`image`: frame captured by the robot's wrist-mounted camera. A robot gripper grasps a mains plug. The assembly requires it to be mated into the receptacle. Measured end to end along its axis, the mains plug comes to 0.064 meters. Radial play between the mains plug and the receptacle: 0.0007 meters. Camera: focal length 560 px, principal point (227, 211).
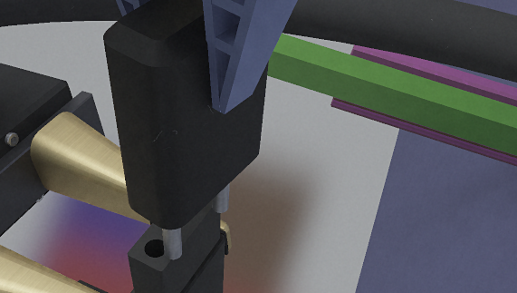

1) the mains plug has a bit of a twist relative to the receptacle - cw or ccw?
cw
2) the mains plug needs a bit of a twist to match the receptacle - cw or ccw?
ccw
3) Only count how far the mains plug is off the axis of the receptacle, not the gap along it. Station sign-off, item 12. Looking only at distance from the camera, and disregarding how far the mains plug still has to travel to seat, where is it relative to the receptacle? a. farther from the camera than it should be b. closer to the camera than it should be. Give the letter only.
b
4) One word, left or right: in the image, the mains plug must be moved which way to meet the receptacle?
left
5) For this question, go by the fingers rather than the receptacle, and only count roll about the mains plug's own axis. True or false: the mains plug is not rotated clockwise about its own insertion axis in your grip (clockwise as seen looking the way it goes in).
True
